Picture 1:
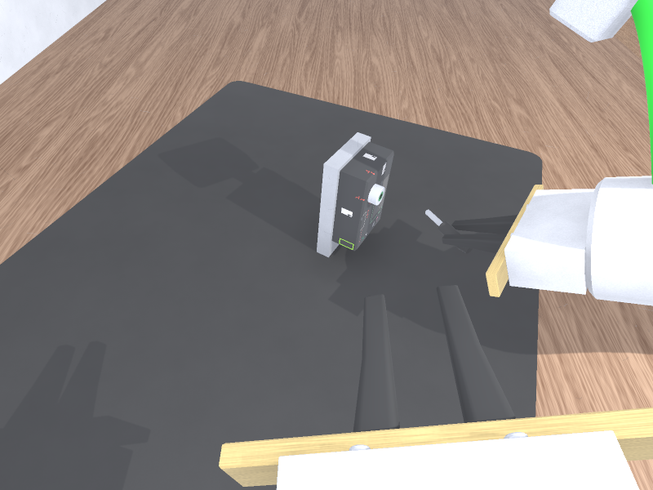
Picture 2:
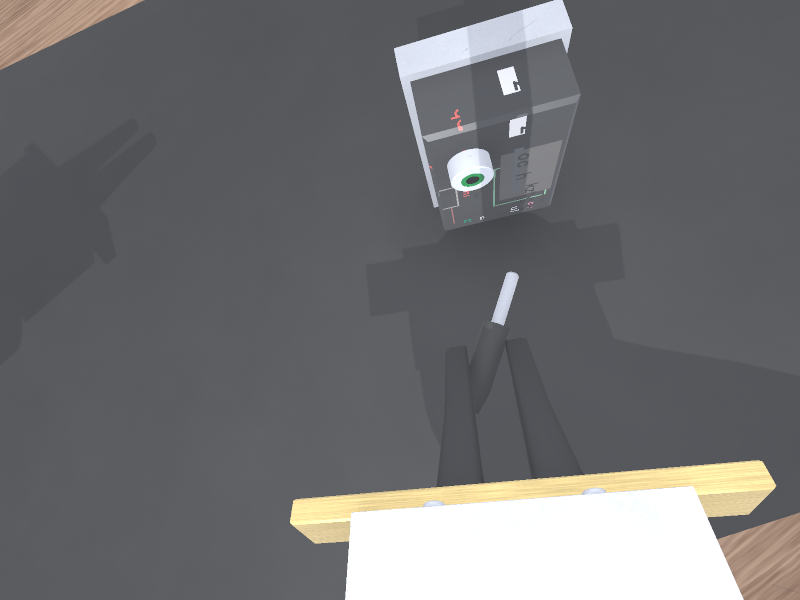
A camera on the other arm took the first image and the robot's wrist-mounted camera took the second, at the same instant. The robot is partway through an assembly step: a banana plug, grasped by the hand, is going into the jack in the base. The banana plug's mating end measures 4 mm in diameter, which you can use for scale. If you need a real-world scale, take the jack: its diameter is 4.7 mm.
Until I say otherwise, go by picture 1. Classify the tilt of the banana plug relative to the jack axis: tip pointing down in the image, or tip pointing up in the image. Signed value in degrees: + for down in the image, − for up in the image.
-18
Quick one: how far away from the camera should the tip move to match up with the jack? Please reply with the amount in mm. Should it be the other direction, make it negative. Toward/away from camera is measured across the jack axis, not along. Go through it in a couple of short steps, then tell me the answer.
Picture 1: tip at (426, 211), jack at (380, 196)
Picture 2: tip at (513, 273), jack at (472, 180)
Let g be the gap along the axis, d the offset away from picture 1's camera, and s the offset downward in picture 1
s ≈ -2.5 mm
In picture 1 it looks 35.5 mm out along the axis: 0.97 g + 0.24 d = 35.5
In picture 2 it looks 5.3 mm across the axis (right is positive): 0.73 d - 0.69 s = 5.3
Solving: g = 35.4 mm, d = 4.9 mm
=> -4.9
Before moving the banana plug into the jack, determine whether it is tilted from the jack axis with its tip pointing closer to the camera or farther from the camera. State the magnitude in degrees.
24 degrees farther
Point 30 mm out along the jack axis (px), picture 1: (417, 211)
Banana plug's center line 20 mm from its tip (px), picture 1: (444, 227)
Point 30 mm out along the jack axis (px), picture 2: (492, 260)
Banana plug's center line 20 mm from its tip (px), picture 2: (494, 332)
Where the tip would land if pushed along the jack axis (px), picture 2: (488, 177)
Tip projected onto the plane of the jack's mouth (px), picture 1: (383, 193)
